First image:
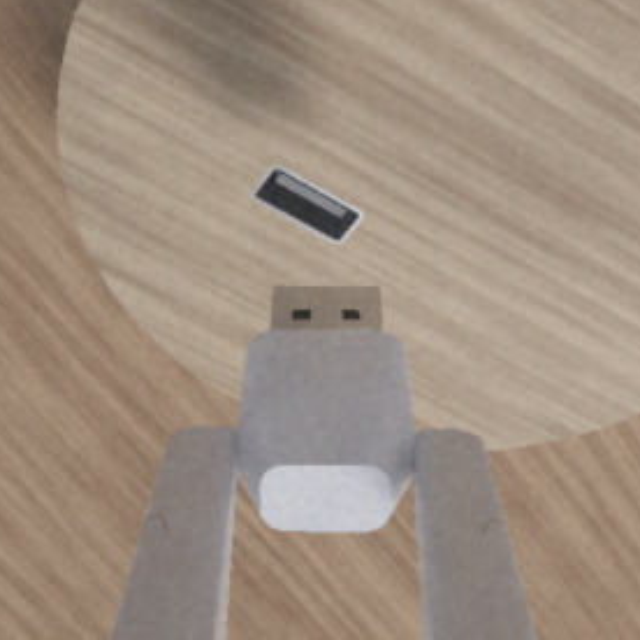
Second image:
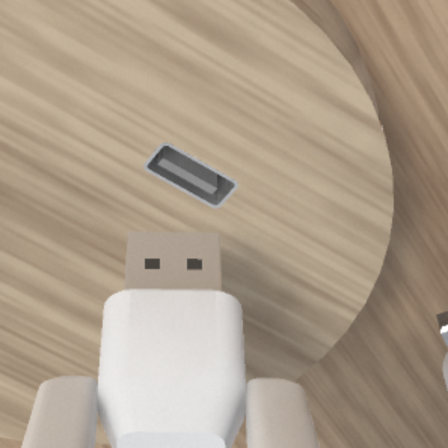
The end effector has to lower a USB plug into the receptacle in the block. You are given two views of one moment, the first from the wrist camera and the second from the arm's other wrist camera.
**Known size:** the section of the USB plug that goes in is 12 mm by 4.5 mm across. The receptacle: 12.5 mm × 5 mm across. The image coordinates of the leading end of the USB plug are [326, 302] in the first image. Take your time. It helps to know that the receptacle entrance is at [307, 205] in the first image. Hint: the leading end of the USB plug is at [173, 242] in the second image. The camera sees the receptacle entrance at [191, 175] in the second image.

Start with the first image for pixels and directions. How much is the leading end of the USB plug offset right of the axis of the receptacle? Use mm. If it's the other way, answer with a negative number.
+2

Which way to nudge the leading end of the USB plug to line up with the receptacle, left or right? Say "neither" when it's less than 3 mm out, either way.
neither

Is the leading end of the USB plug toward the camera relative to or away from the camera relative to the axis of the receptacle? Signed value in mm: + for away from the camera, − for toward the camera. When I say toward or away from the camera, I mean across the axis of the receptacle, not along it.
+1

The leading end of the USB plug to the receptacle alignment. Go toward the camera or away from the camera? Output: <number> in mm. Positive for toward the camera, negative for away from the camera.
+1

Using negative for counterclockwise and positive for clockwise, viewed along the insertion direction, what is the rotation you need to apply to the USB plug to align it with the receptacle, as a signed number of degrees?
+34°

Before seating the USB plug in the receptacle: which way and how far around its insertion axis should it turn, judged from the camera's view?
clockwise 34°

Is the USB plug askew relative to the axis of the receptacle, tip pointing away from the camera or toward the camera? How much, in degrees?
away, 6 deg

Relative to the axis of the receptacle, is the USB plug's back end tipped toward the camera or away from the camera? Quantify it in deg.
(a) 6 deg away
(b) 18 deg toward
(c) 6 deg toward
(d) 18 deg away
c
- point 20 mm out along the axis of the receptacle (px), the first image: [306, 315]
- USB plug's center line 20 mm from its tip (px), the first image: [325, 421]
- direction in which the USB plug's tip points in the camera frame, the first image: [0.01, -0.34, 0.94]
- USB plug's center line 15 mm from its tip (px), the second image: [172, 336]
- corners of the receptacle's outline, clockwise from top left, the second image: [164, 143], [236, 184], [216, 206], [145, 167]
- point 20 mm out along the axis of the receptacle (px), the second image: [190, 270]
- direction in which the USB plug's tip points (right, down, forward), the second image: [0.01, -0.56, 0.83]
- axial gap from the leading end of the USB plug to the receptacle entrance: 16 mm
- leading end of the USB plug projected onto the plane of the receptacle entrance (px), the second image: [175, 168]
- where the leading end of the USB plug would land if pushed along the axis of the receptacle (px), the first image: [325, 214]

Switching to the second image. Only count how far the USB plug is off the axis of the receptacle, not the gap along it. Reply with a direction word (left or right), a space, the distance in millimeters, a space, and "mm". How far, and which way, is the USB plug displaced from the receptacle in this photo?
left 2 mm
